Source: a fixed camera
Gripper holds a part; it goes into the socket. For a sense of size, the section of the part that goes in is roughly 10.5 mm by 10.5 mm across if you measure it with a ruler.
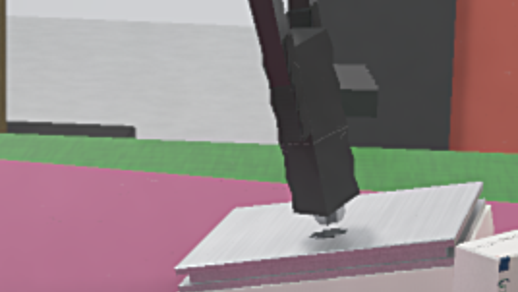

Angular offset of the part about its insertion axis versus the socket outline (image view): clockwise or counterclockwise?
clockwise
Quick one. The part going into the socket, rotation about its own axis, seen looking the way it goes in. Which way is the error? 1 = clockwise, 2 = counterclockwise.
1
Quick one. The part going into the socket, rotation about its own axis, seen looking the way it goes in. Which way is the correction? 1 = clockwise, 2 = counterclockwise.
2
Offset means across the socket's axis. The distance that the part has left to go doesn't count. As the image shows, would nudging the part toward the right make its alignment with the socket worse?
Yes
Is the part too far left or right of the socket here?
right
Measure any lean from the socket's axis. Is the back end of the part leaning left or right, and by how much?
Left, 2°
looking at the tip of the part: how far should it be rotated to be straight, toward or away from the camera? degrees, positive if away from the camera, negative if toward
-8°
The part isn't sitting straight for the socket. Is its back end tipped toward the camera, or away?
Toward
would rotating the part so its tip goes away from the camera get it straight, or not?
no
